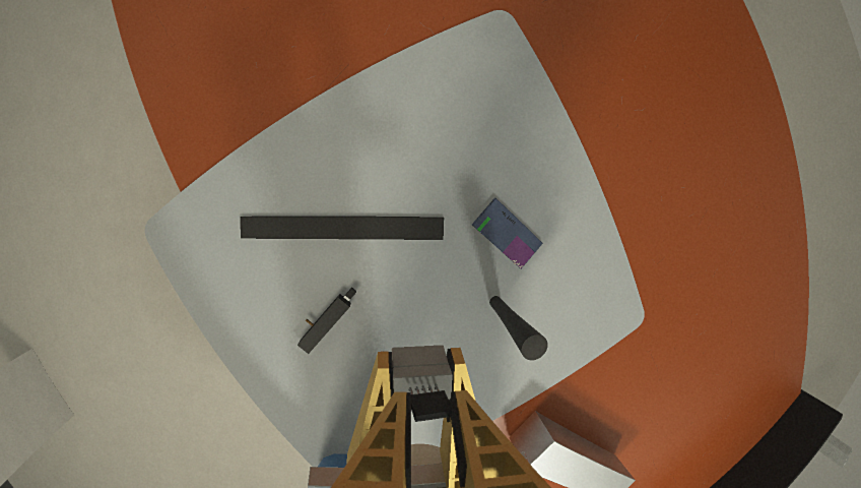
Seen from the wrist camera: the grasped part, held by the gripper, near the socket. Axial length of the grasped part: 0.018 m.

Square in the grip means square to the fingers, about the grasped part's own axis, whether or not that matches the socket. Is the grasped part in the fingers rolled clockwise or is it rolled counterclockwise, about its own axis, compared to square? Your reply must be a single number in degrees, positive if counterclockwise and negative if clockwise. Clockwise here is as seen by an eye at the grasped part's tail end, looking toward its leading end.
-1

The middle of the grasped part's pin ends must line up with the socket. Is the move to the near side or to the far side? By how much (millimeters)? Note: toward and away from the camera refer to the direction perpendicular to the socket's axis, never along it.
far side, 1.9 mm

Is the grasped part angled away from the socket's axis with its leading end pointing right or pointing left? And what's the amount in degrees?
left, 7 deg

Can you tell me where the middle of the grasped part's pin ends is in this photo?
x=423, y=386

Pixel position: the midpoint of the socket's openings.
x=423, y=389

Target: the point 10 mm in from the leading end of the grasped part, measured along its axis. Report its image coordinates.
x=429, y=402

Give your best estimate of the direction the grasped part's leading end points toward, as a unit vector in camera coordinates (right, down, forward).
[-0.24, -0.27, 0.93]

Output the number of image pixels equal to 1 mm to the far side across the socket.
1.9

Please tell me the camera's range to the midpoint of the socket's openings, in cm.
14.9 cm

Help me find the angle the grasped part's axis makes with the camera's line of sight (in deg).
40 deg

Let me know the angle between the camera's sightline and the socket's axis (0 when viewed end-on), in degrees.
38 deg

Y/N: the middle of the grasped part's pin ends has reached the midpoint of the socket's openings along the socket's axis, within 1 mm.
yes

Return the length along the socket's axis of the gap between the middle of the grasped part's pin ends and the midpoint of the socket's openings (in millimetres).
0.8 mm

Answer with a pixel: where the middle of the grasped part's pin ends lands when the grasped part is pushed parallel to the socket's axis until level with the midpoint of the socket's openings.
x=422, y=385

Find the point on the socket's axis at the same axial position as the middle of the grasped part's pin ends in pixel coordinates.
x=423, y=390

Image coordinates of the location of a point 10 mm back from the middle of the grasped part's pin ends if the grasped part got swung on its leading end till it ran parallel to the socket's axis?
x=425, y=402
